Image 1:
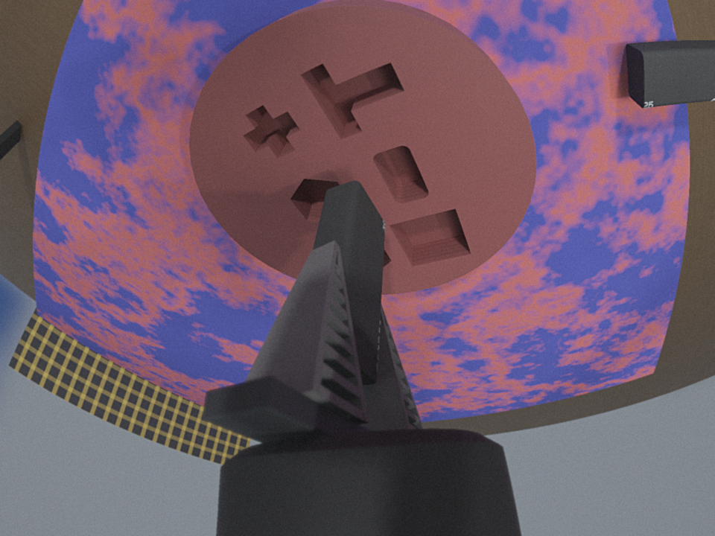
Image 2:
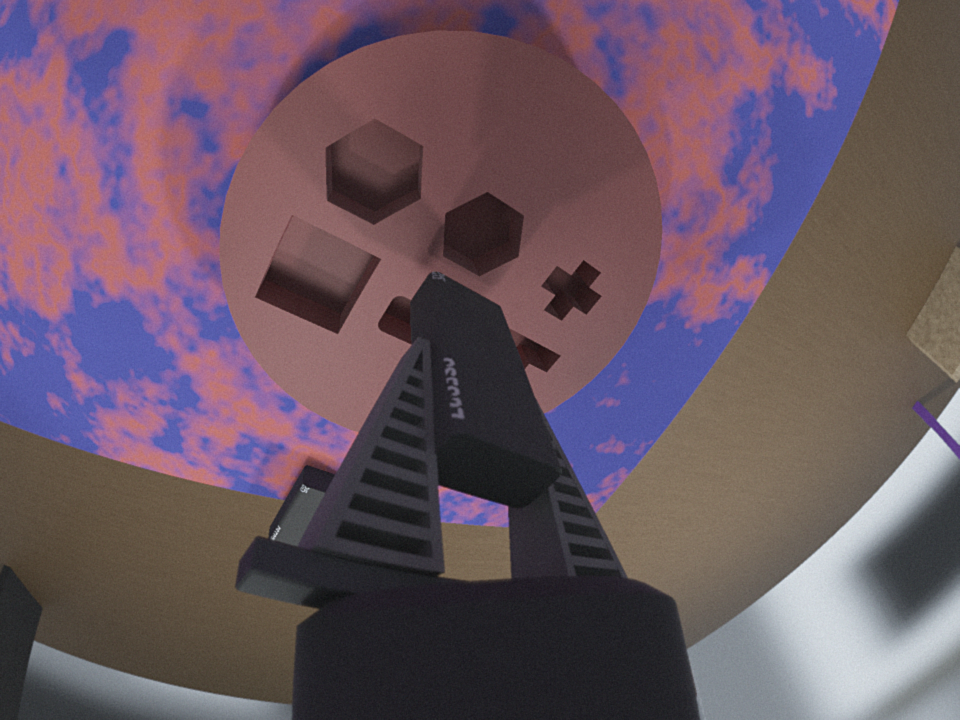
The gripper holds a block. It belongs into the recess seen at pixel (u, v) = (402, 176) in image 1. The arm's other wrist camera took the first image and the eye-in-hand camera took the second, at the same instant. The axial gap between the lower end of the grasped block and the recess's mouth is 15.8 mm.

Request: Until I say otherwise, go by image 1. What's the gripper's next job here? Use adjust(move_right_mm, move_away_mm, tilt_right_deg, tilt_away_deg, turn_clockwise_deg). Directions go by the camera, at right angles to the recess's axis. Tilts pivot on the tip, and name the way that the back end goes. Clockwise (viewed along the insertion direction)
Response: adjust(18.4, -9.2, -2, -1, 0)

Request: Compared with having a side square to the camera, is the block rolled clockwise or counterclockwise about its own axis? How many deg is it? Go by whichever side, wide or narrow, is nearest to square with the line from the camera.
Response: counterclockwise, 33°
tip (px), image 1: (356, 209)
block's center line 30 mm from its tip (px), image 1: (349, 262)
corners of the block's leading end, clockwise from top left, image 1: (323, 190), (357, 178), (387, 226), (355, 235)
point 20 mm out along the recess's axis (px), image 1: (400, 204)
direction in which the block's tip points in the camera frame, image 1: [0.09, -0.79, 0.60]
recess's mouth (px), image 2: (419, 327)
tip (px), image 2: (456, 306)
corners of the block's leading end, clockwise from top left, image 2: (432, 267), (505, 308), (478, 342), (406, 306)
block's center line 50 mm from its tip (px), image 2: (477, 403)
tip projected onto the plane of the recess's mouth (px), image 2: (450, 286)
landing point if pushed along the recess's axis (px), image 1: (360, 187)

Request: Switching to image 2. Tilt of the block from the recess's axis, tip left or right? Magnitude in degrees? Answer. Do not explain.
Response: right, 2°

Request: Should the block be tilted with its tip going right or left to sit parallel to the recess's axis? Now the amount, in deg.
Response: left, 2°
